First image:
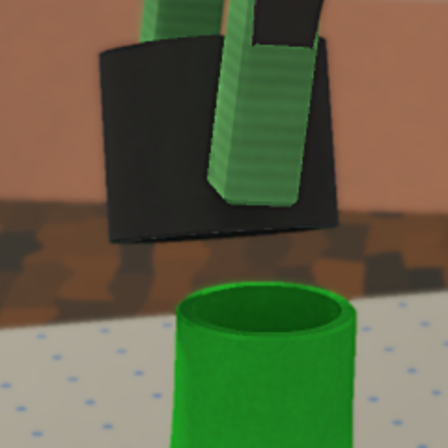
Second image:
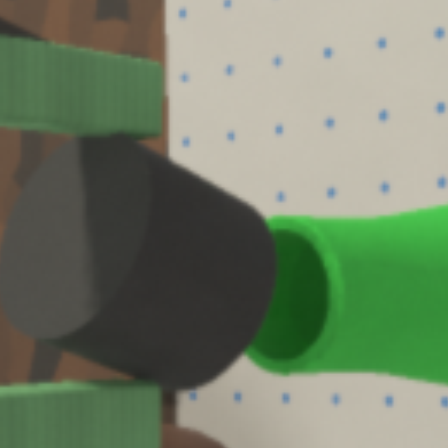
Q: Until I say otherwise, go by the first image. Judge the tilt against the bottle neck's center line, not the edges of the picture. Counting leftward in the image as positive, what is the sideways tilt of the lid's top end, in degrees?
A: 6°

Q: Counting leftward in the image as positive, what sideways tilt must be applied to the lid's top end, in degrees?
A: -6°

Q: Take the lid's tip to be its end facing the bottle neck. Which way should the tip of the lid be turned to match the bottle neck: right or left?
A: Left

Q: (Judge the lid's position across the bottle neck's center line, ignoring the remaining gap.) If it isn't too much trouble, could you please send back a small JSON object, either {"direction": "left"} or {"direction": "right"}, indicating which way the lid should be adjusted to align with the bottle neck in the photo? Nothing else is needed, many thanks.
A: {"direction": "right"}

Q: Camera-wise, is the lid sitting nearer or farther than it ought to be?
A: nearer

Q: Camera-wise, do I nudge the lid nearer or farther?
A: farther

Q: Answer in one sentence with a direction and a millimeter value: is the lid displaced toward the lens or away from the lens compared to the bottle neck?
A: It is displaced 1 mm toward the lens.

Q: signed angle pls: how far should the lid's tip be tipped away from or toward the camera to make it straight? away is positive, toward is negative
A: +19°

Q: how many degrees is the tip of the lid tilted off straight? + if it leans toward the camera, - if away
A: +19°

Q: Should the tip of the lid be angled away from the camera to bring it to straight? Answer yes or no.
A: yes
